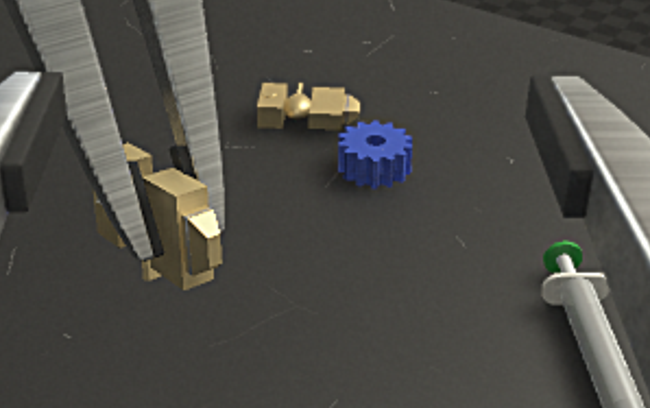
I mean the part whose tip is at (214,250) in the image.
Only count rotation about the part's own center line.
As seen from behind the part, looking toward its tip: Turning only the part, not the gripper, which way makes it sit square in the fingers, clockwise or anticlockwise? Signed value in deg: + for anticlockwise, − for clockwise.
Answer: -6

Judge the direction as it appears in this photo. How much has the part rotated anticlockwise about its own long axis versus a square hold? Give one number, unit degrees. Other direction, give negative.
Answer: -6

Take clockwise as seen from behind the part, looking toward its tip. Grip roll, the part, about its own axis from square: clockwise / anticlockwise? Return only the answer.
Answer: anticlockwise
